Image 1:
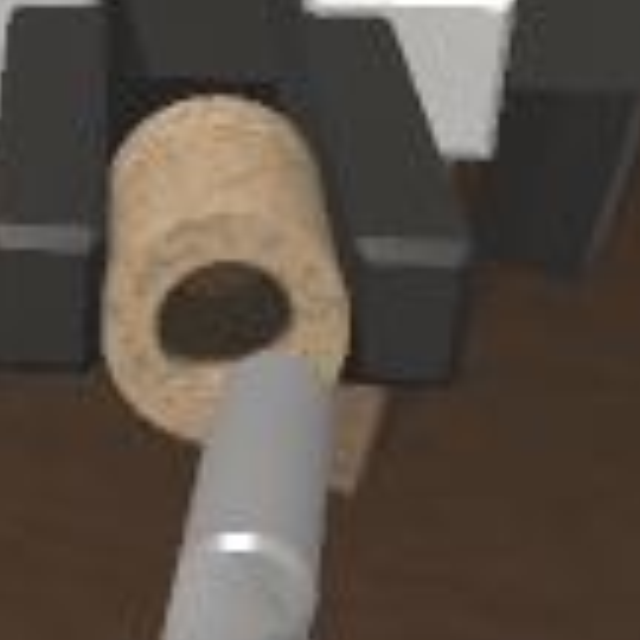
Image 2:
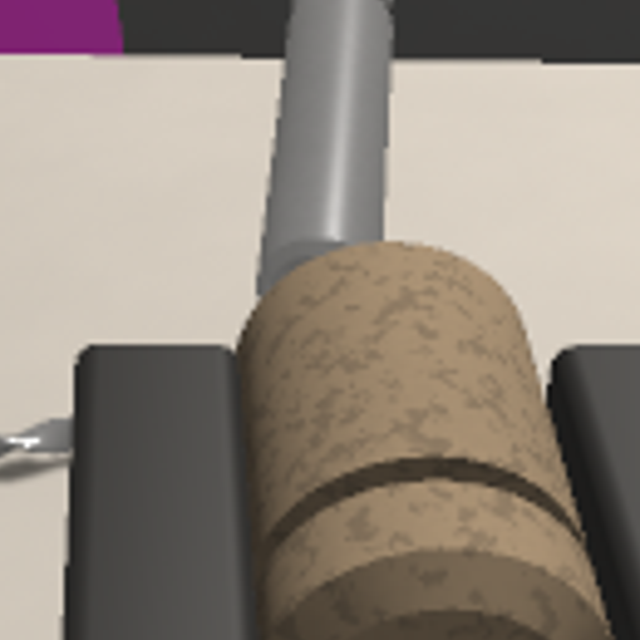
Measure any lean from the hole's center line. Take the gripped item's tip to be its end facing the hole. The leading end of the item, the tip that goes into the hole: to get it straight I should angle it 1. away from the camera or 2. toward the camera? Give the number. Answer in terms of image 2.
2
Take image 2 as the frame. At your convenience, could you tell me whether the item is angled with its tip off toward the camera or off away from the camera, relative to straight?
Away
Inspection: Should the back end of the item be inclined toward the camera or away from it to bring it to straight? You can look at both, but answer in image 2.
The back end should be inclined 3° away from the camera.
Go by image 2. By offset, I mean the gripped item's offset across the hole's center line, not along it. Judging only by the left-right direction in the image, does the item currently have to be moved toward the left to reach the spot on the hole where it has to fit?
No
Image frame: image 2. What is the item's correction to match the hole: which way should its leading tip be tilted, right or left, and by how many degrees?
Right, 7 degrees
